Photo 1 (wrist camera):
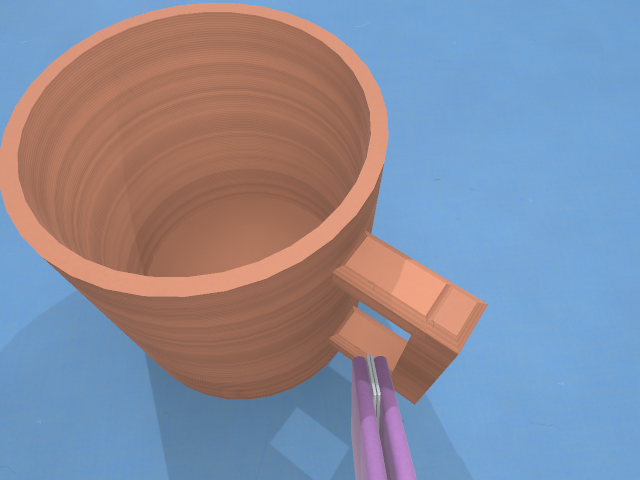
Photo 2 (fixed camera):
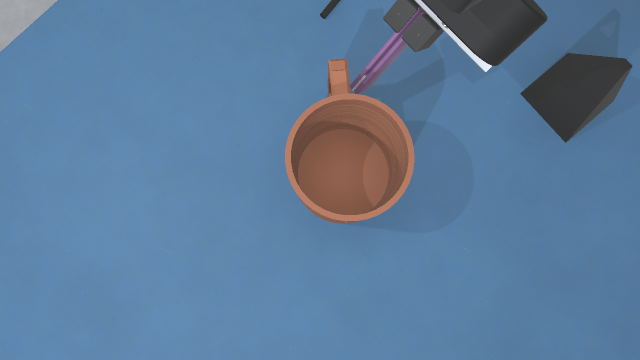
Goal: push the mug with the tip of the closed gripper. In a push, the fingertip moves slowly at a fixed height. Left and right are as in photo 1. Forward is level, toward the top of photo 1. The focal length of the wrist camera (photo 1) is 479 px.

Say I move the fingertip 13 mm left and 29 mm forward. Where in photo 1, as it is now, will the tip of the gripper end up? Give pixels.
[312, 282]

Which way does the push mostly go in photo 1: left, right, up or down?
up

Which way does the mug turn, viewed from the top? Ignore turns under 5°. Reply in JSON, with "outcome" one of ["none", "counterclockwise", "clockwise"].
{"outcome": "counterclockwise"}

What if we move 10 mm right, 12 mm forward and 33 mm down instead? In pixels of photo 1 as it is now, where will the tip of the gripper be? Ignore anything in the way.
[390, 380]

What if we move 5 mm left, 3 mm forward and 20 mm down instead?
[341, 401]

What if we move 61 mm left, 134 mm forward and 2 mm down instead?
[189, 31]
